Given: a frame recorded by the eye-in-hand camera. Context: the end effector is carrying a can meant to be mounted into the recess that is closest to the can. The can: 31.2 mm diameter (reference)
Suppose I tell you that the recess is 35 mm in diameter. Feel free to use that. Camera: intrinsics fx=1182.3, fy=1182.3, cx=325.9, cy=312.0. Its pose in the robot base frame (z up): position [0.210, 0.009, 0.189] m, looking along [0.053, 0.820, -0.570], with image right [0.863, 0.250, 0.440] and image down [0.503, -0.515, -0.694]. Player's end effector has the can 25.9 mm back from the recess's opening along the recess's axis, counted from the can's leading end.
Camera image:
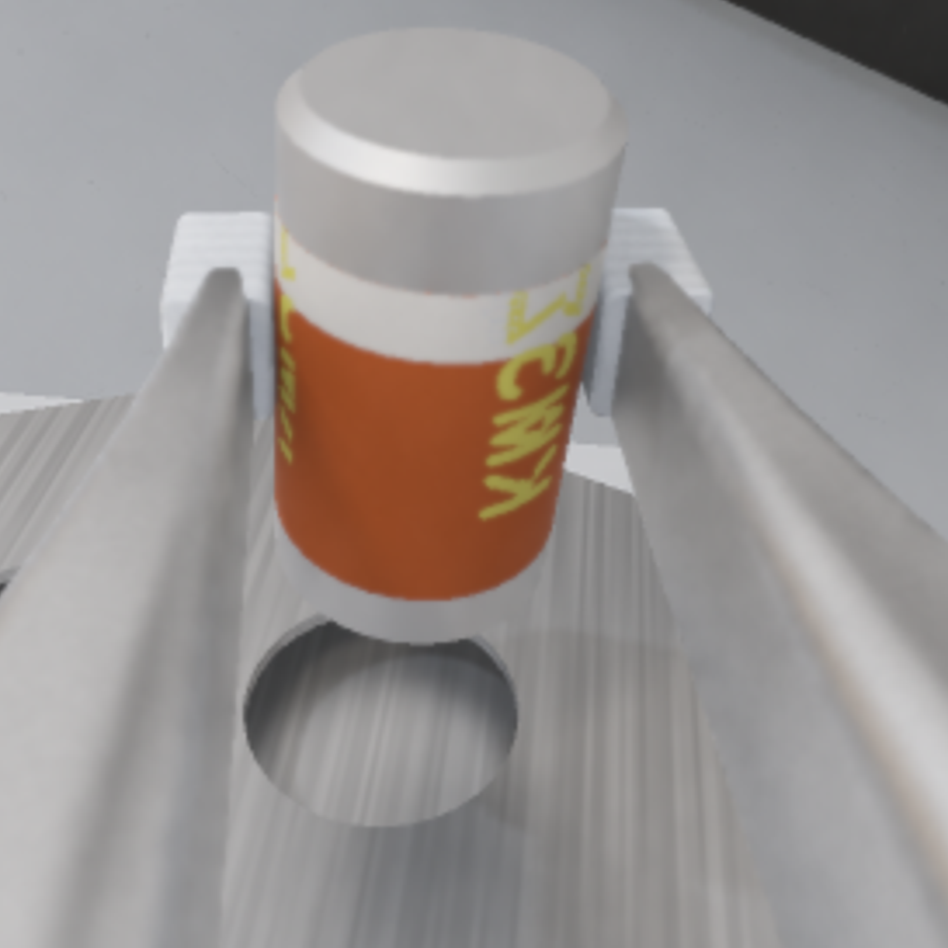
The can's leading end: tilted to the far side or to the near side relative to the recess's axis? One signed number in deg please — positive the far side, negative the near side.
2.8
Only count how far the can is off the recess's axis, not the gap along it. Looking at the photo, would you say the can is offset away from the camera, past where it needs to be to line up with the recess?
Yes
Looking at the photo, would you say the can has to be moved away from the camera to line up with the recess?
No
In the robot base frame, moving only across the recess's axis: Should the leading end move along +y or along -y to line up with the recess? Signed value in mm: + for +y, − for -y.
-2
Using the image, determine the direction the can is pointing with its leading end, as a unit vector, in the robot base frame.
[0.42, 0.05, -0.91]
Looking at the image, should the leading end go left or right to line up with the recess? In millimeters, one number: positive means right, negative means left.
-4
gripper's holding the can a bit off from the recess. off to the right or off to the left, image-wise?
to the right
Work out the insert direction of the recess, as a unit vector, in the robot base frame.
[0.50, 0.02, -0.87]
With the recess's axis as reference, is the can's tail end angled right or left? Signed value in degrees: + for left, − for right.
-4.8
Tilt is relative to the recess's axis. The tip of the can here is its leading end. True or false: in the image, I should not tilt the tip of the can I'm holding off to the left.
True
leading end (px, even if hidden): [408, 546]
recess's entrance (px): [380, 702]
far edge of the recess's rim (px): [377, 600]
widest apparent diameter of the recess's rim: 275 px
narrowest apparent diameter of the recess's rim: 225 px
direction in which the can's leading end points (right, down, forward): [-0.03, 0.81, 0.58]
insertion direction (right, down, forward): [0.06, 0.84, 0.54]
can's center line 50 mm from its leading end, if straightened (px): [398, 154]
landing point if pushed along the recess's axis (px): [412, 695]
